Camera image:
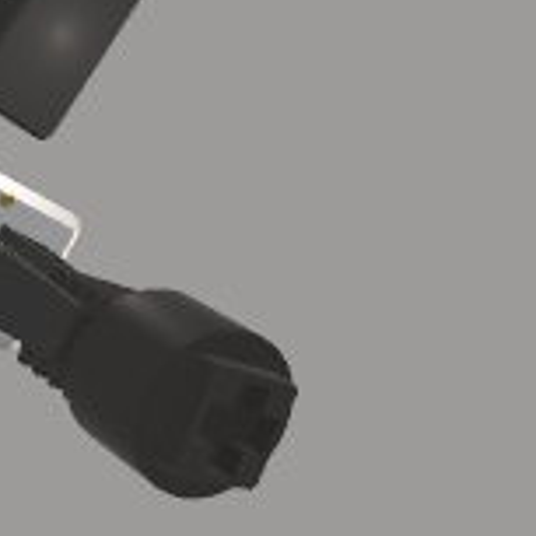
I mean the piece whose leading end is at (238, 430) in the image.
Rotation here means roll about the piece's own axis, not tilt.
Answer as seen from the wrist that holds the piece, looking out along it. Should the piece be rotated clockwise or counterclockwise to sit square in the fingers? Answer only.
counterclockwise

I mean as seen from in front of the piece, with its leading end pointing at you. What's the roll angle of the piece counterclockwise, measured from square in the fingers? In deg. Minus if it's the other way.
8

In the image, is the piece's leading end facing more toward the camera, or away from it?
toward

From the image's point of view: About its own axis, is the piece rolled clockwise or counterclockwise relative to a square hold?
counterclockwise
